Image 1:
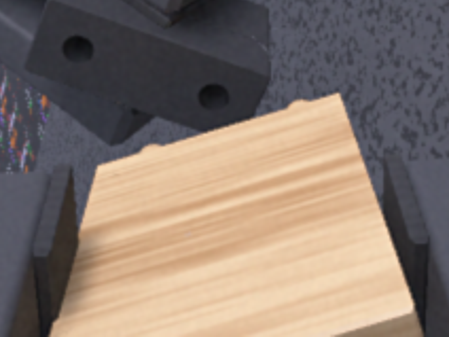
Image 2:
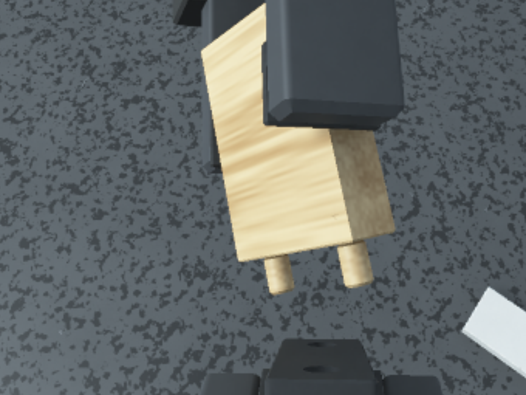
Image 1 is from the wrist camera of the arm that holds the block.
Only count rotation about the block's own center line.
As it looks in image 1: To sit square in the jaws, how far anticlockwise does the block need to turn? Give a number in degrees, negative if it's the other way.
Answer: -16
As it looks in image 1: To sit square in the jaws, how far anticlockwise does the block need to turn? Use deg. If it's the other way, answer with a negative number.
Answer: -16
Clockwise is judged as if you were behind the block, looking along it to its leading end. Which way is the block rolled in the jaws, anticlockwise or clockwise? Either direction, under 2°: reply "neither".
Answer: anticlockwise
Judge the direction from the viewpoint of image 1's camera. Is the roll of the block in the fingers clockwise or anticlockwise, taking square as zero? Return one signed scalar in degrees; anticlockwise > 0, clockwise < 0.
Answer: 16
